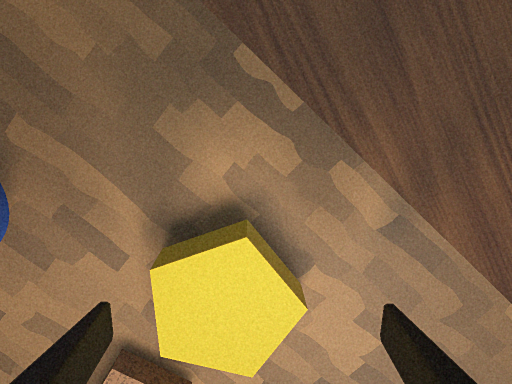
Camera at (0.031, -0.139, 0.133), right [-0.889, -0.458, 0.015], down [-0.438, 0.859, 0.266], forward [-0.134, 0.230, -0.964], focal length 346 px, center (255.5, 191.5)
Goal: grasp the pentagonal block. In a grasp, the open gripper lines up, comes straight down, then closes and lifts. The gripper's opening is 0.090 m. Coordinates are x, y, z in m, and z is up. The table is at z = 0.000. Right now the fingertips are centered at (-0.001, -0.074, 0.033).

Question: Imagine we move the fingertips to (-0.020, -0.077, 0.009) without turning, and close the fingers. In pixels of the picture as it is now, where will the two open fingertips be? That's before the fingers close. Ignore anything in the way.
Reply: (182, 295) and (402, 297)

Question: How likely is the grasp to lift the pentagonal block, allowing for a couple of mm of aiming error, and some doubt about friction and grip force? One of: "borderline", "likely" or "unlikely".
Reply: unlikely
